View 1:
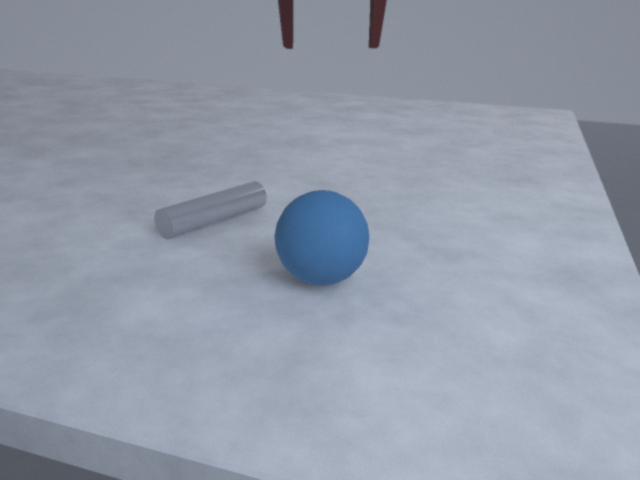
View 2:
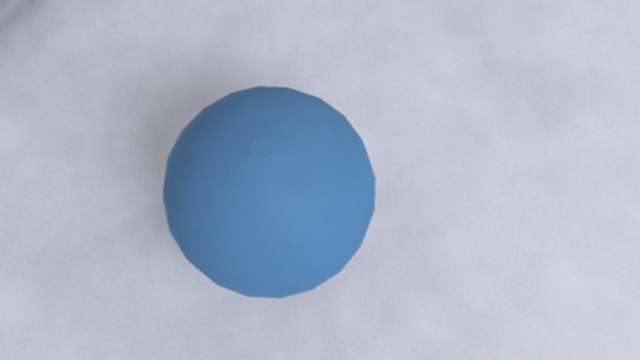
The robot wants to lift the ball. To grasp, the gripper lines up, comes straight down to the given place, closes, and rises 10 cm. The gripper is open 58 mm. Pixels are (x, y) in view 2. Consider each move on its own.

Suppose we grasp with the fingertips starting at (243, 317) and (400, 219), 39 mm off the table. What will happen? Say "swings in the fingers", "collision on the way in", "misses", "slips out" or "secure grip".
slips out

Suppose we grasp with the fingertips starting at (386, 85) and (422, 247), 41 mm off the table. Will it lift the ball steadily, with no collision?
No
